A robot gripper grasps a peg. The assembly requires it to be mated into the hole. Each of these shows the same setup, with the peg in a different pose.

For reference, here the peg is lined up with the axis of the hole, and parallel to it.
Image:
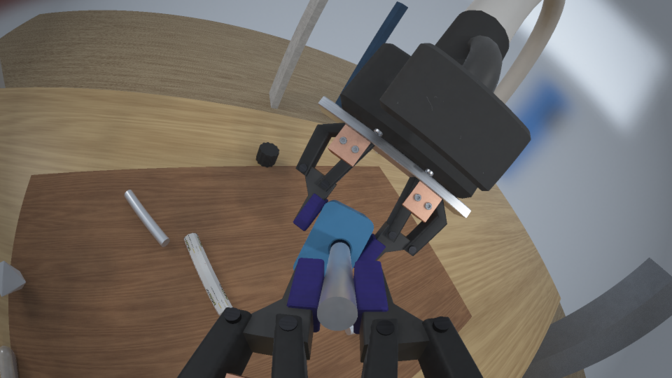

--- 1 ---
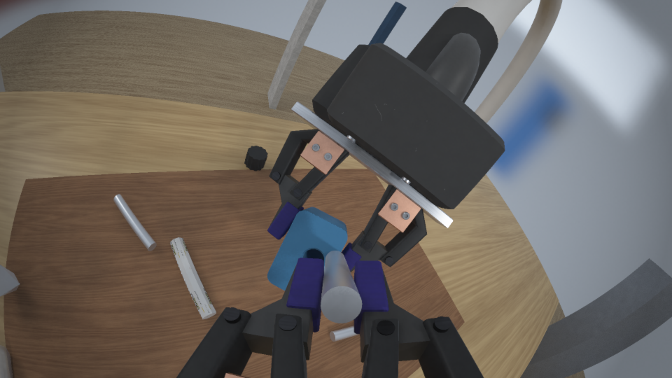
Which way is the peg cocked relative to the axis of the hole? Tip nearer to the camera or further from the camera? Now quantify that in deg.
further, 6°
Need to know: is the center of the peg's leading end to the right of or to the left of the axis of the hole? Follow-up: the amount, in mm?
right, 11.2 mm
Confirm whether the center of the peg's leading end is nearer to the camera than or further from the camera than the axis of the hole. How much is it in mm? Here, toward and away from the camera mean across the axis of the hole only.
nearer, 3.4 mm
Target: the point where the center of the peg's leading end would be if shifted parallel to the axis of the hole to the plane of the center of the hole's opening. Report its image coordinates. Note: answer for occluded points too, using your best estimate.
(335, 259)

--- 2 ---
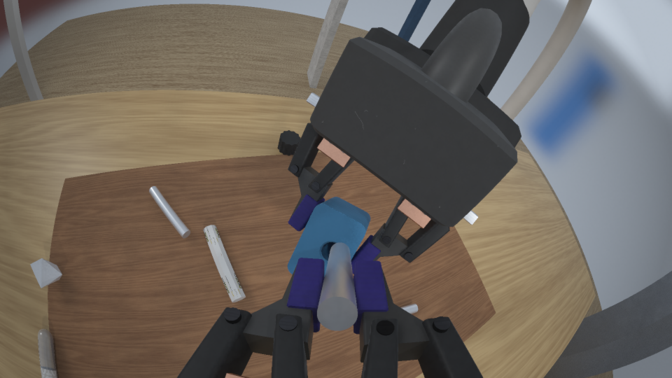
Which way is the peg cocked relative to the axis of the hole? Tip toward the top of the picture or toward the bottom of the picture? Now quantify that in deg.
down, 6°
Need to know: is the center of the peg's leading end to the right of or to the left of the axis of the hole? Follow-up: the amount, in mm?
right, 5.0 mm
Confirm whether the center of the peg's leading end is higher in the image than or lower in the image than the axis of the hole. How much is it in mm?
higher, 1.3 mm
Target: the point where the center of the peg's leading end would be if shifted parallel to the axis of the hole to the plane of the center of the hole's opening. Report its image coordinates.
(340, 251)

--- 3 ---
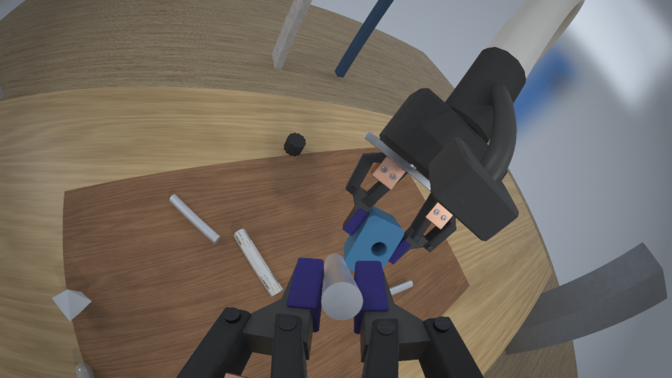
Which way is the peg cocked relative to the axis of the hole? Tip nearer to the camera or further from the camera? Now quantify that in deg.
further, 18°
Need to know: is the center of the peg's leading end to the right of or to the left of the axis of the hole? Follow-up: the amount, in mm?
left, 28.2 mm
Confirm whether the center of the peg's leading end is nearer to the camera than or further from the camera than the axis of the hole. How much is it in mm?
nearer, 19.3 mm
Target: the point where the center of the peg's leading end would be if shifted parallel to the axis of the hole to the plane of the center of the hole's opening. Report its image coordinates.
(337, 231)

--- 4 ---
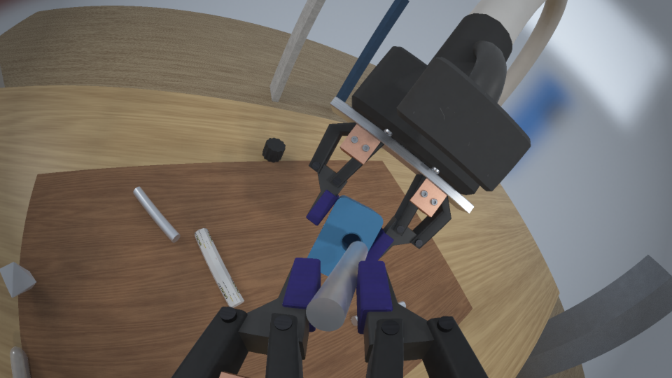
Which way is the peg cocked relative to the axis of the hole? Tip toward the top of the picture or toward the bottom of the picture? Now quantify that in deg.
down, 1°
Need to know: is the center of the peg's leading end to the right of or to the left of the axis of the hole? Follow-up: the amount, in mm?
right, 3.0 mm
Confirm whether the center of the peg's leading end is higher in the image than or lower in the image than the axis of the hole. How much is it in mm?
lower, 0.8 mm
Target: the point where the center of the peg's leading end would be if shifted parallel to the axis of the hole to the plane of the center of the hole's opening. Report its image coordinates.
(356, 244)

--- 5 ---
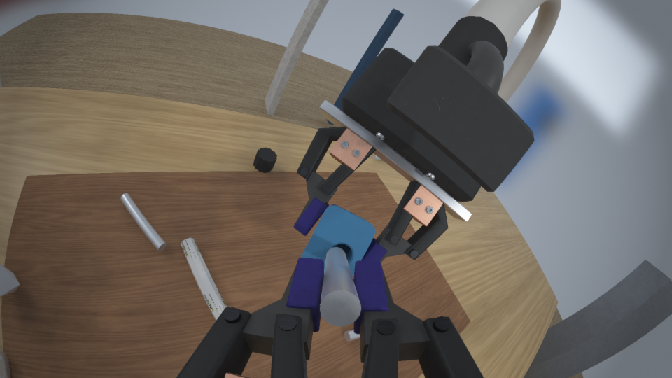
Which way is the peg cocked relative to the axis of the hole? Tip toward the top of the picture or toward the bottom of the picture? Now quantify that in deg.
down, 2°
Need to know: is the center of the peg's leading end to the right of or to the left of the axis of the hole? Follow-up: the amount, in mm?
left, 3.0 mm
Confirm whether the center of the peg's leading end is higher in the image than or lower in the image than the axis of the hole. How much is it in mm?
lower, 0.6 mm
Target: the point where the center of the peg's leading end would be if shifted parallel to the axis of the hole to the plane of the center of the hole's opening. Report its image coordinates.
(336, 255)

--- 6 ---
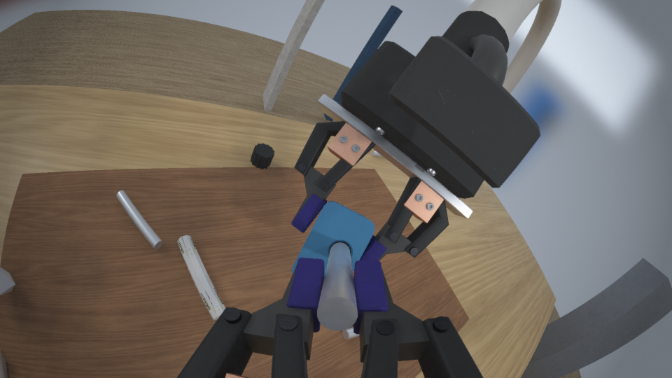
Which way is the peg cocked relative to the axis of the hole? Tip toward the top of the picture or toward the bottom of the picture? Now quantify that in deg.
up, 1°
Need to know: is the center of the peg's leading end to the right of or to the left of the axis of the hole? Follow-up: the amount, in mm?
left, 0.2 mm
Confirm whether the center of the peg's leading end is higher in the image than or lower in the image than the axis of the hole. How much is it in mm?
higher, 0.1 mm
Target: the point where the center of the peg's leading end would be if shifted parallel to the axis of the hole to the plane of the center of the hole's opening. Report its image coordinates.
(340, 251)

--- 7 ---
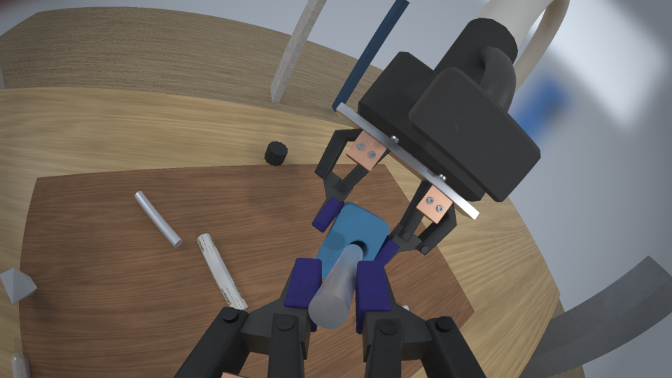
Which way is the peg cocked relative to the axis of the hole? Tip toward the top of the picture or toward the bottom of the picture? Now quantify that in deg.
down, 3°
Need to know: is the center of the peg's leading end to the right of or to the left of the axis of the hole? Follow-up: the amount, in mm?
left, 3.1 mm
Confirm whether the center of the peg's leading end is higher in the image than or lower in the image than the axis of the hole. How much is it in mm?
higher, 1.3 mm
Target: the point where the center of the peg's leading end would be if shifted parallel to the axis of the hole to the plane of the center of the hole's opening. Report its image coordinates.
(352, 248)
